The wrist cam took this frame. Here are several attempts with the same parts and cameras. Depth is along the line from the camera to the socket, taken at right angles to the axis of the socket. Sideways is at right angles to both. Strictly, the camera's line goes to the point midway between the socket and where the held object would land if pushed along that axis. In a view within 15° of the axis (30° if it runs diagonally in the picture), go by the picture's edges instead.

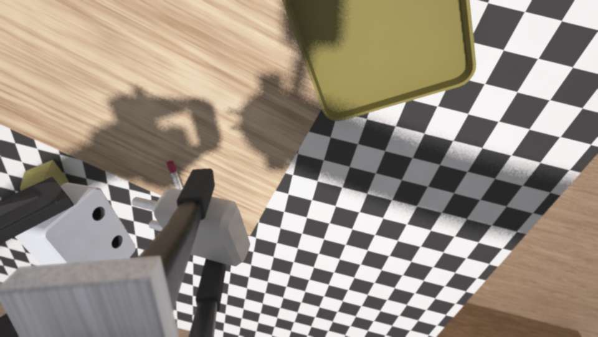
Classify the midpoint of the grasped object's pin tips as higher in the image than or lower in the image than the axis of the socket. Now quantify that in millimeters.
Higher, 9.8 mm

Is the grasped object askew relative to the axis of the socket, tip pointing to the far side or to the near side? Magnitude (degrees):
Near side, 4°

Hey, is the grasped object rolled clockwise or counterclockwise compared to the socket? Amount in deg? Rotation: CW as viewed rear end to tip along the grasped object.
Counterclockwise, 9°

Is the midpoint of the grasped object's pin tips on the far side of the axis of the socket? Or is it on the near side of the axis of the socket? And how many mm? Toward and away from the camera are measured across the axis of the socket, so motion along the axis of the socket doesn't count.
Far side, 6.7 mm
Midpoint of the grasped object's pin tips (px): (143, 213)
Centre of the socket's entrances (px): (108, 228)
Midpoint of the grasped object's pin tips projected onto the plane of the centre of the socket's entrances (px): (126, 210)
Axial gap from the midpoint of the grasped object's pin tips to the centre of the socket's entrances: 10.4 mm

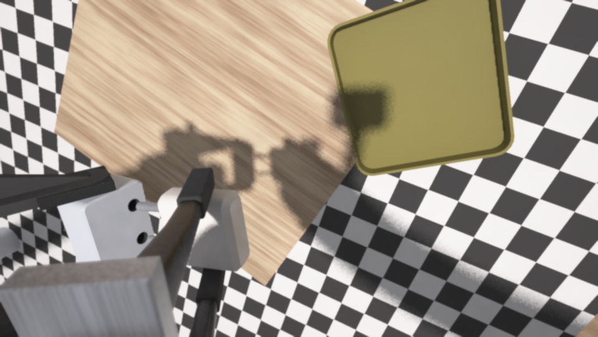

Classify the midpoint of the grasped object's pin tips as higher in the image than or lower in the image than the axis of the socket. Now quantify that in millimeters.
Higher, 0.4 mm

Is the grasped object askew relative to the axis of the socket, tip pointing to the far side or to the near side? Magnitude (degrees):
Near side, 5°

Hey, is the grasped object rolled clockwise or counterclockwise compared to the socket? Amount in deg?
Counterclockwise, 1°

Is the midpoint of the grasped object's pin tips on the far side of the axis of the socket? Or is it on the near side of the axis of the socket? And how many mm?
Far side, 0.4 mm
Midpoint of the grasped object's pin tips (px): (144, 223)
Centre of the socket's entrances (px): (138, 222)
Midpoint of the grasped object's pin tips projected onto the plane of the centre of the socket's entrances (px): (139, 221)
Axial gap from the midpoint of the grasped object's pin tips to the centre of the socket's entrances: 3.5 mm

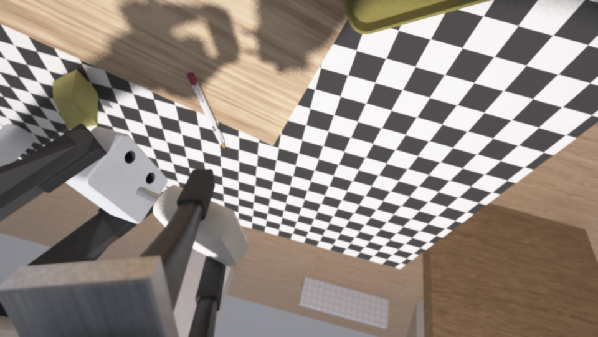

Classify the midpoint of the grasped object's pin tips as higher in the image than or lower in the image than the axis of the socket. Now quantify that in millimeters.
Lower, 14.3 mm

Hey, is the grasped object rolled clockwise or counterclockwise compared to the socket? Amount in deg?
Clockwise, 3°
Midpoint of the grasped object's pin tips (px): (148, 201)
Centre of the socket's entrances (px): (140, 168)
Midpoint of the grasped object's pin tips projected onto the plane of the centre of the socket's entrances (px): (131, 195)
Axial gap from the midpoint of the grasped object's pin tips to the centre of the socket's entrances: 11.0 mm

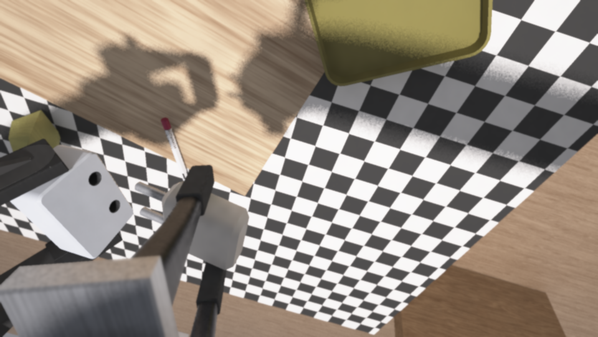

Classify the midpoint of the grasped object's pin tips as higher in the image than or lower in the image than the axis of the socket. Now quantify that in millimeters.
Higher, 1.4 mm

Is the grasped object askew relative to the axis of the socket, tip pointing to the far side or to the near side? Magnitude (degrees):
Near side, 13°

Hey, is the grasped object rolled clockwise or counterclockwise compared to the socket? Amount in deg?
Clockwise, 3°

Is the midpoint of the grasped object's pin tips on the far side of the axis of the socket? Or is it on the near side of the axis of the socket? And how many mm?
Far side, 6.0 mm
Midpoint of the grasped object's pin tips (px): (139, 198)
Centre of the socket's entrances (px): (105, 193)
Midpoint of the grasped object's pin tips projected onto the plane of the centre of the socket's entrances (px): (116, 192)
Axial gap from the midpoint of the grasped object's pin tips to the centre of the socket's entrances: 13.3 mm

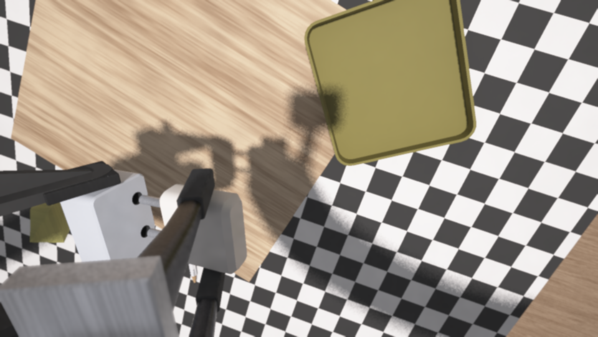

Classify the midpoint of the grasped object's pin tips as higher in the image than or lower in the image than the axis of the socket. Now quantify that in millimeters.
0.0 mm

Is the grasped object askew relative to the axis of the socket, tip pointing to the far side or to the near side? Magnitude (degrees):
0°

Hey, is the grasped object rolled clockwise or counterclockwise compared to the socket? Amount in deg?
0°

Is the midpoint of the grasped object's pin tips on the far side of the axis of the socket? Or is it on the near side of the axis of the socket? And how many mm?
0.0 mm
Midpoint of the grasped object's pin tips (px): (145, 216)
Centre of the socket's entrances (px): (141, 215)
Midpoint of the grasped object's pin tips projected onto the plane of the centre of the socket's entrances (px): (141, 215)
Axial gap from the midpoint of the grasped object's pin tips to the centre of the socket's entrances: 2.6 mm

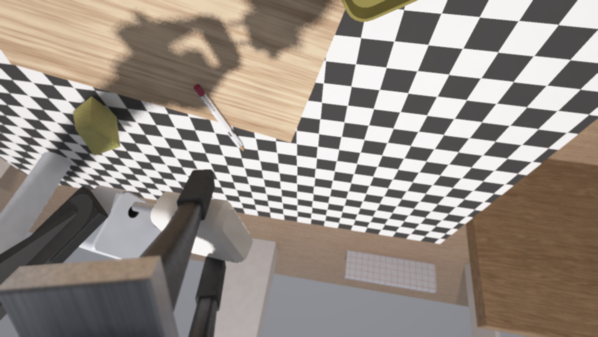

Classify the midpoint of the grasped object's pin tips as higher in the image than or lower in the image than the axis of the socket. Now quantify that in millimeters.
Higher, 0.8 mm

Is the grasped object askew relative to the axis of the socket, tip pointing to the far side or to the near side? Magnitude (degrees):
Near side, 4°

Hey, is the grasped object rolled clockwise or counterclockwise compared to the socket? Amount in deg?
Clockwise, 11°

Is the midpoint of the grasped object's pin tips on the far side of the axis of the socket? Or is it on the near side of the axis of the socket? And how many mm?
Near side, 4.9 mm
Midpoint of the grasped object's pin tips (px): (145, 216)
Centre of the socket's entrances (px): (147, 218)
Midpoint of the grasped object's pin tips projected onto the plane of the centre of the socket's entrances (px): (140, 214)
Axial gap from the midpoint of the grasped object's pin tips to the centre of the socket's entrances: 3.7 mm
